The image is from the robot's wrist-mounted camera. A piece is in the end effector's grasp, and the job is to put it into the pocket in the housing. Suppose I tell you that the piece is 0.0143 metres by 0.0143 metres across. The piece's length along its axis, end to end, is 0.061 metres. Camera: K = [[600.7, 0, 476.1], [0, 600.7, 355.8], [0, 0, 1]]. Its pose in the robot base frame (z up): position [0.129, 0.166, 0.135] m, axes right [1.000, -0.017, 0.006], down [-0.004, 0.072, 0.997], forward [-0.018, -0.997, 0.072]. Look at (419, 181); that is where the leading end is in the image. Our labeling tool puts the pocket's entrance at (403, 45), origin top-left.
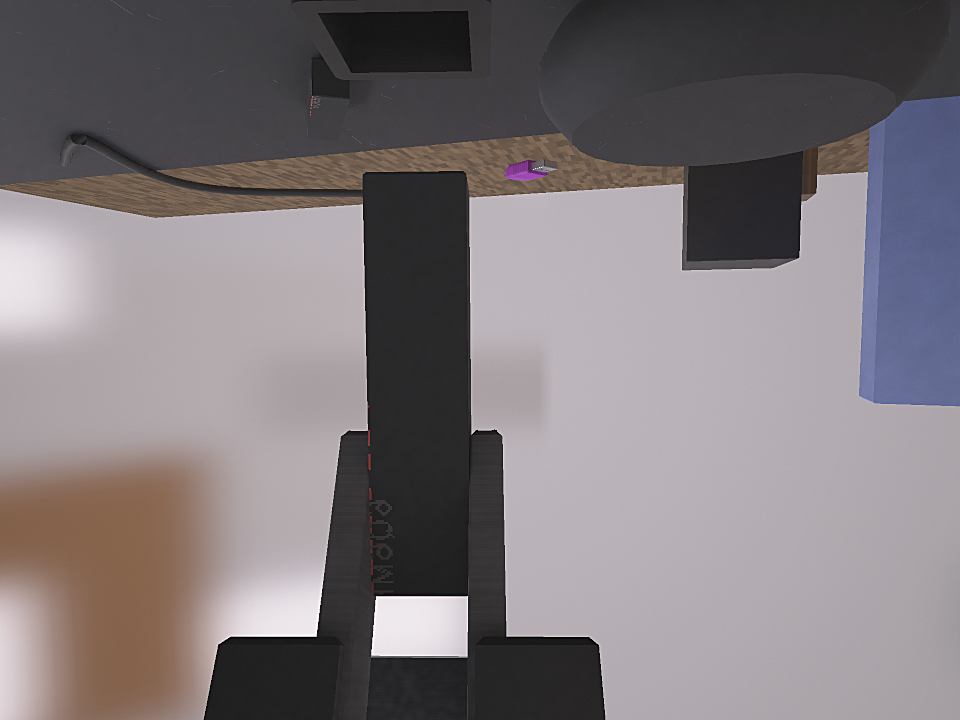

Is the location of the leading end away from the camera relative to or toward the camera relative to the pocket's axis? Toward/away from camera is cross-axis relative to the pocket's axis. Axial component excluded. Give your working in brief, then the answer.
Leading end at (419, 181), pocket at (403, 45)
Gap along the axis ≈ 16.3 mm
Pushed straight in, it lands at (418, 69)
Its miss has a component of 23.2 px away from the camera
Scale that way ≈ 3.0 px/mm
Offset = 23.2 / 3.0 = 7.7 mm
Answer: away
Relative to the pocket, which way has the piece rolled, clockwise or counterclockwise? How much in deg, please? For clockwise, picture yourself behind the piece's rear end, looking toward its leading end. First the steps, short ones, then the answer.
Across its leading end, its midline runs from (375, 182) to (464, 181)
Matched to the pocket, that would run from (375, 182) to (464, 181)
So it's rolled about 0°
Answer: 0 degrees
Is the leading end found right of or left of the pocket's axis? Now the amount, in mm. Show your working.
Leading end at (419, 181), pocket at (403, 45)
Gap along the axis ≈ 16.3 mm
Pushed straight in, it lands at (418, 69)
Its miss has a component of 15.0 px right
Scale that way ≈ 7.16 px/mm
Offset = 15.0 / 7.16 = 2.1 mm
Answer: right, 2.1 mm
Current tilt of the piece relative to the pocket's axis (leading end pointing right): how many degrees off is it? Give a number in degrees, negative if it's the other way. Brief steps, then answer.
Leading end at (419, 181)
50 mm back along its center line: (424, 509)
If it were straight, that would be at (423, 510)
The difference has a component of 0.9 px right
At about 6.47 px/mm, that's 0.9 / 6.47 = 0.1 mm
Its rear end leans asin(0.1 / 50) = 0° that way
Answer: 0
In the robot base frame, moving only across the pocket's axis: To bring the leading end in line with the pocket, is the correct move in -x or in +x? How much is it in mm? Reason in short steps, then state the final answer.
Move right ≈ -2.1 mm, along [0.99, -0.12, 0.00]
Move away from the camera ≈ -7.7 mm, along [-0.12, -0.99, 0.00]
x: -2.1 × 0.99 + -7.7 × -0.12 = -1.2 mm
Answer: -x, 1.2 mm
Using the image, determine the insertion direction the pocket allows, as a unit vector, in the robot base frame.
[0.00, 0.00, -1.00]
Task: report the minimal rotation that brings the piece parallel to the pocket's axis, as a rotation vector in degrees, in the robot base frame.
[0, 0, 0]
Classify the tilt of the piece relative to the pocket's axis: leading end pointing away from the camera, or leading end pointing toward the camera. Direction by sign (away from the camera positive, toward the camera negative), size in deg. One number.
0
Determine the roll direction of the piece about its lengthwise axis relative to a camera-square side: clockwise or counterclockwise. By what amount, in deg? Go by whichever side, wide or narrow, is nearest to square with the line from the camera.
counterclockwise, 6 degrees
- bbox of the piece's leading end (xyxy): [366, 170, 466, 191]
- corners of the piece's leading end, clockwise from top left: (366, 172), (463, 170), (466, 190), (382, 191)
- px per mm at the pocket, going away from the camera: 3.3
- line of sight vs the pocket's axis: 67 degrees
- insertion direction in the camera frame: [-0.01, -1.00, -0.07]
